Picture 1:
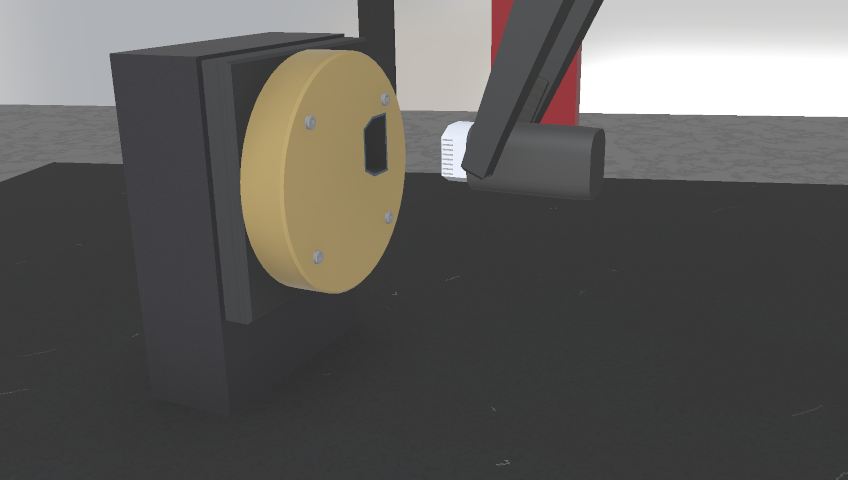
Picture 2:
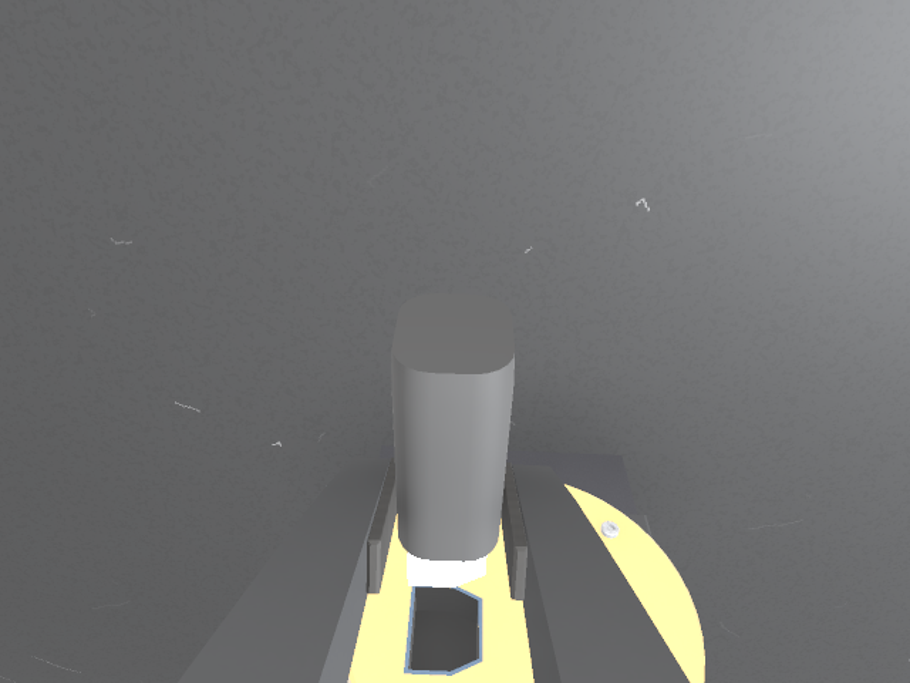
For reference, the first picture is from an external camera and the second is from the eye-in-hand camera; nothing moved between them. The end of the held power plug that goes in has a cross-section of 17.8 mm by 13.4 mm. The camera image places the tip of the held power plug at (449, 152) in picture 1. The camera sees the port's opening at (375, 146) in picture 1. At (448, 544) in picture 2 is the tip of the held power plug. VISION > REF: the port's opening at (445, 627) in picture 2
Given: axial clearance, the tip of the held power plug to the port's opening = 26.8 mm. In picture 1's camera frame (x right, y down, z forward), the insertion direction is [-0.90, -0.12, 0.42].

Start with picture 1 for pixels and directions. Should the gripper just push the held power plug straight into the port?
Yes. It's lined up and straight, so push it straight in.
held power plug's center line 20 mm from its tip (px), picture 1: (509, 157)
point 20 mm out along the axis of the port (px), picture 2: (447, 567)
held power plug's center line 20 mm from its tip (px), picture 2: (450, 468)
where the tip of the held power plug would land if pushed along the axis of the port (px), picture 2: (445, 627)
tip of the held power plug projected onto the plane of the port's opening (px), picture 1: (375, 146)
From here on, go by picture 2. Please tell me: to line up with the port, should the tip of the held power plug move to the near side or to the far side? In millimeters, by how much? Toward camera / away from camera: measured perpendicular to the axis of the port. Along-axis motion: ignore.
0 mm
